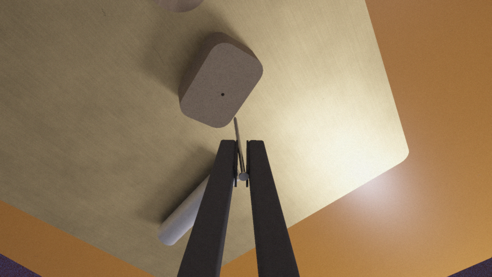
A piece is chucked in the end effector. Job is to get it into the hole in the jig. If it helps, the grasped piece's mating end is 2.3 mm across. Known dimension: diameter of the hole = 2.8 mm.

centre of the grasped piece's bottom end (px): (234, 116)
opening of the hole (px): (222, 94)
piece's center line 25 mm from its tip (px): (237, 135)
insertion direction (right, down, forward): [-0.24, -0.58, 0.78]
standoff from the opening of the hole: 39.2 mm
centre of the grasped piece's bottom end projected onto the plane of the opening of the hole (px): (224, 90)
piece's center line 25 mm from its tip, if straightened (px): (243, 137)
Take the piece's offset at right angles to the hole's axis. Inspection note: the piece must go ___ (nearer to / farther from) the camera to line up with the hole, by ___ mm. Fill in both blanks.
Farther from, 2.7 mm
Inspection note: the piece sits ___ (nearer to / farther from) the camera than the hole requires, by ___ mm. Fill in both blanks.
Nearer to, 2.7 mm
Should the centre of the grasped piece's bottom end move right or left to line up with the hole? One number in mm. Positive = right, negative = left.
-2.2
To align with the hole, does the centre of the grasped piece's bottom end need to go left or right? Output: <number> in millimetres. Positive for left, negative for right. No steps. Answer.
+2.2
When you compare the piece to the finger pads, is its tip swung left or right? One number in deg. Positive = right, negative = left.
-6
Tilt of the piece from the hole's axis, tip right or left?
right
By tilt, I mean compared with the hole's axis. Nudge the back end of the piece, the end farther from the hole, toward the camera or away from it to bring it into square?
Away from it
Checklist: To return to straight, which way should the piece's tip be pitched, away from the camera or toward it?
The tip should be pitched 7° toward the camera.
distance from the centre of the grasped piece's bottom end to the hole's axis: 3.5 mm
